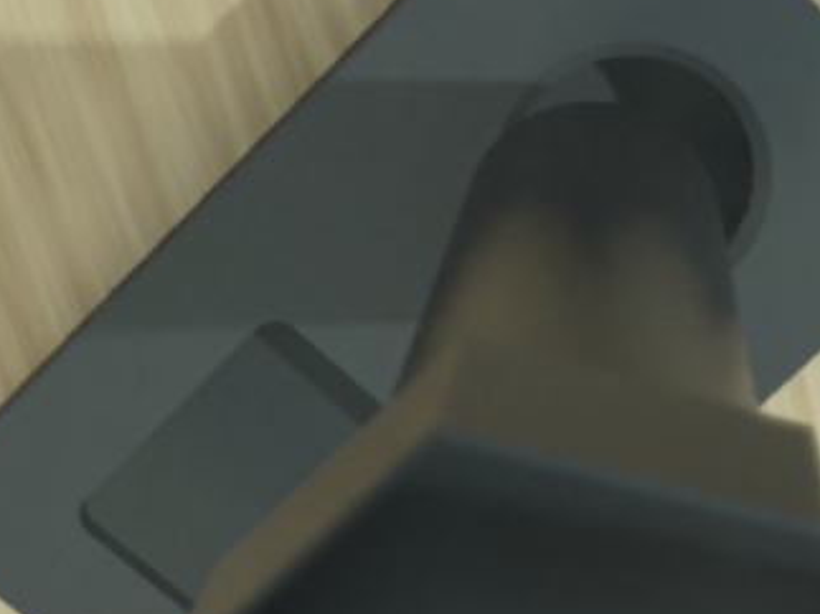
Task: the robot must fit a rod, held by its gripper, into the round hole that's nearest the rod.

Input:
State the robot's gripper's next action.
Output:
Move the rod 5 mm to the right and 2 mm nearer to the camera. Then push it straight in.
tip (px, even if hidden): (591, 222)
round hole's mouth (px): (633, 180)
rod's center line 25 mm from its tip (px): (586, 288)
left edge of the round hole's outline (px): (509, 191)
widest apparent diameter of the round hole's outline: 248 px
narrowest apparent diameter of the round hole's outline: 238 px
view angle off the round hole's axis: 14.8°
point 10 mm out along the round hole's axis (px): (636, 201)
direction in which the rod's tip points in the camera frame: [-0.02, -0.30, 0.95]

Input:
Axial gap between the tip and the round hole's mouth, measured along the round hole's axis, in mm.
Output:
Hard to tell when looking along the axis: probably 2 to 24 mm. A side view would help.
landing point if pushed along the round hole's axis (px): (590, 200)
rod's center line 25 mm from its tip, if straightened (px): (594, 289)
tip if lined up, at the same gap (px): (636, 201)
